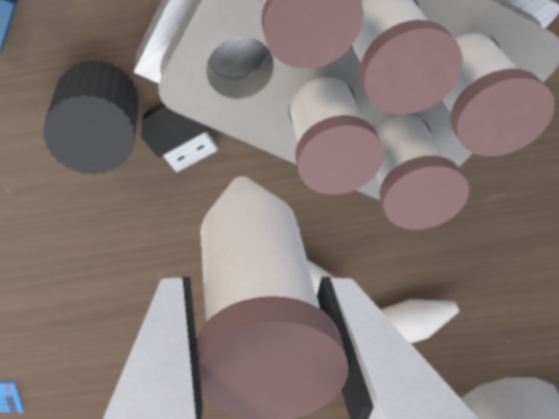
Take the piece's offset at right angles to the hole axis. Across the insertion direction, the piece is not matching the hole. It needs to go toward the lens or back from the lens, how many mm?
Back from the lens, 3.2 mm.
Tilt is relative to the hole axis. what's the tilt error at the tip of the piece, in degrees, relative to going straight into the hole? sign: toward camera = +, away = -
-4°
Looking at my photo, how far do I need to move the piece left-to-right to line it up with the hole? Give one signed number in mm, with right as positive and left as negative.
+4.0 mm
